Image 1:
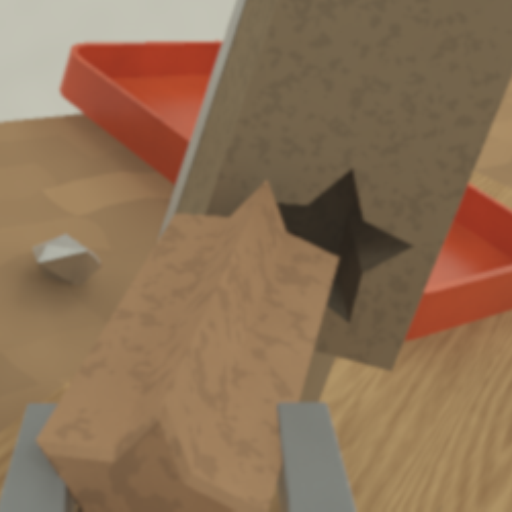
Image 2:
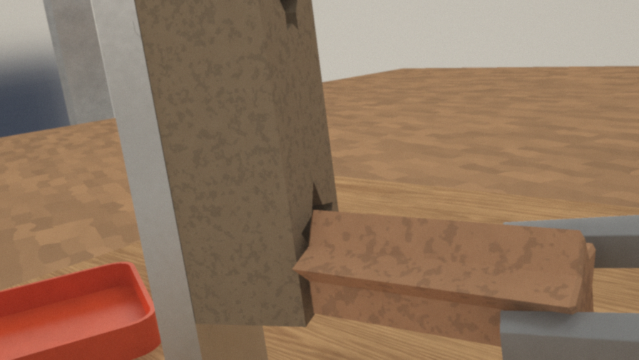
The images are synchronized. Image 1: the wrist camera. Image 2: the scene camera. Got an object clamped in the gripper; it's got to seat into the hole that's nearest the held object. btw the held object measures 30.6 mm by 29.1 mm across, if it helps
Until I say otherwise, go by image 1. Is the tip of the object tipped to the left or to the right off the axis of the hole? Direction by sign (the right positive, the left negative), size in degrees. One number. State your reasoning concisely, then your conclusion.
Tip at [251, 257]
50 mm back along its center line: [187, 406]
If it were straight, that would be at [269, 426]
The difference has a component of 78.2 px to the left
At about 6.93 px/mm, that's 78.2 / 6.93 = 11.3 mm
Its rear end leans asin(11.3 / 50) = 13° that way, so its tip points to the right
Answer: +13
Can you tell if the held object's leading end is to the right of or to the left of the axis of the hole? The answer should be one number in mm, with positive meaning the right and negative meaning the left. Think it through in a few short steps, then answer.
Tip at [251, 257], hole at [322, 247]
Gap along the axis ≈ 3.4 mm
Pushed straight in, it lands at [250, 248]
Its miss has a component of 70.8 px to the left
Scale that way ≈ 5.43 px/mm
Offset = 70.8 / 5.43 = 13.0 mm
Answer: -13.0
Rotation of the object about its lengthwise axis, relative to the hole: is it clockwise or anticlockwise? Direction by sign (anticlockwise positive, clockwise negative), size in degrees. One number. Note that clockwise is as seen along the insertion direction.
+7
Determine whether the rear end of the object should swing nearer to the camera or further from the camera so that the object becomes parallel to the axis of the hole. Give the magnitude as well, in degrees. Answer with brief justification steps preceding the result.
Tip at [251, 257]
50 mm back along its center line: [187, 406]
If it were straight, that would be at [269, 426]
The difference has a component of 24.7 px nearer to the camera
At about 5.95 px/mm, that's 24.7 / 5.95 = 4.2 mm
Its rear end leans asin(4.2 / 50) = 5° that way, so its tip points further from the camera
Answer: Further, 5°
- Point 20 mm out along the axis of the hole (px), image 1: [335, 304]
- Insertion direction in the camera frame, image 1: [0.01, -0.31, 0.95]
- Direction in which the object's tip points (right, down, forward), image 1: [0.24, -0.26, 0.93]
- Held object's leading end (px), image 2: [319, 258]
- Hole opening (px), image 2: [320, 232]
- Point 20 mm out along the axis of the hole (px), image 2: [381, 230]
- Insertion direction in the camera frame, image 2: [-0.95, 0.05, 0.32]
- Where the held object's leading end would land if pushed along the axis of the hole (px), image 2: [309, 258]
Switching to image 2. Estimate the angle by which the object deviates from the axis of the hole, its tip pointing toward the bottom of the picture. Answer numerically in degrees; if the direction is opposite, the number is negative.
-6
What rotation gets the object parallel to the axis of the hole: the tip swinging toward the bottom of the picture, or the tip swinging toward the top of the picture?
Down
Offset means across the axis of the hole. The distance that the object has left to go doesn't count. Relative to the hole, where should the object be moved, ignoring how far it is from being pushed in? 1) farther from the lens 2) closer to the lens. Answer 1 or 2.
1
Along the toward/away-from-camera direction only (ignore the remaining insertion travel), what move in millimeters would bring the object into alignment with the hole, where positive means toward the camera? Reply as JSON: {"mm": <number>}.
{"mm": -10.5}
